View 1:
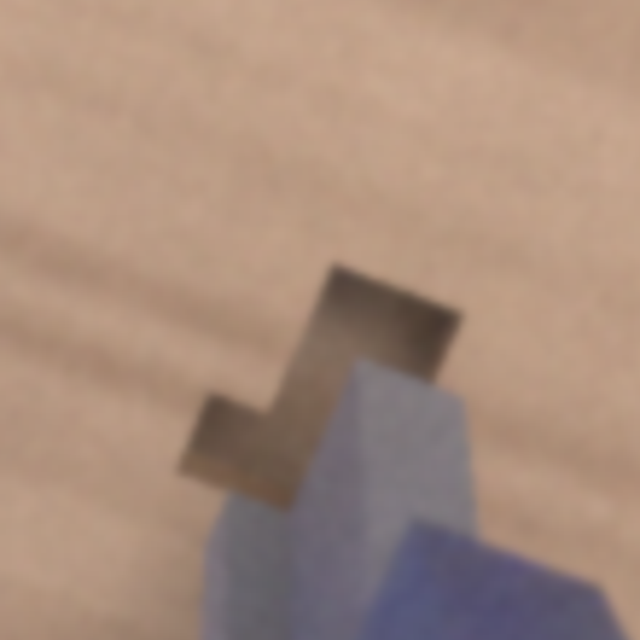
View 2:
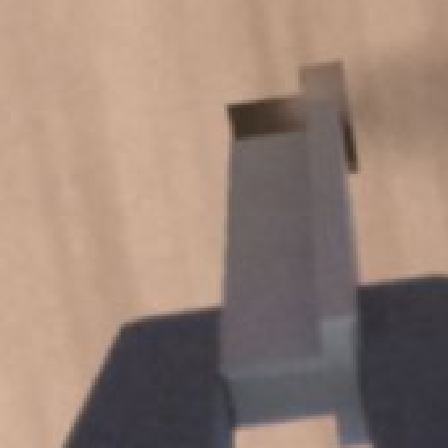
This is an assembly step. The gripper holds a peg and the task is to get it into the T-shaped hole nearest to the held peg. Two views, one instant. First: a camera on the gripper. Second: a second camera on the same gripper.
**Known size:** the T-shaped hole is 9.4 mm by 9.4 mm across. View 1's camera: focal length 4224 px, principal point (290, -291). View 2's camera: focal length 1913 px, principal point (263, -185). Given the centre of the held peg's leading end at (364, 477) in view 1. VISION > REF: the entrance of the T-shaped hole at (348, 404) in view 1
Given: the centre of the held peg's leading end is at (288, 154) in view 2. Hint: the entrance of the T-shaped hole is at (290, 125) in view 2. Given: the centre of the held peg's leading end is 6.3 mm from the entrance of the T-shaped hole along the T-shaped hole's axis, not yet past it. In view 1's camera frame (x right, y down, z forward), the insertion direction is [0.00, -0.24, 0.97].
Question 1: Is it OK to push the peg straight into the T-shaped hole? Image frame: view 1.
Yes. It's lined up and straight, so guide it straight in.
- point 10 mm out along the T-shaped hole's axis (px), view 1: (352, 525)
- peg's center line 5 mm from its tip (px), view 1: (367, 541)
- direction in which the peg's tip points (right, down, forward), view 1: [0.00, -0.24, 0.97]
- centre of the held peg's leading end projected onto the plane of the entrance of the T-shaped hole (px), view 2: (287, 121)
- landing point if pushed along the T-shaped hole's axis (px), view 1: (360, 404)

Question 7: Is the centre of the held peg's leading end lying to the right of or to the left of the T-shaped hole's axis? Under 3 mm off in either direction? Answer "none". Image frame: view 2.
none

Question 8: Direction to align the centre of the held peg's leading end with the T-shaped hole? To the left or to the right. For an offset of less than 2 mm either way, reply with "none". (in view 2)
none
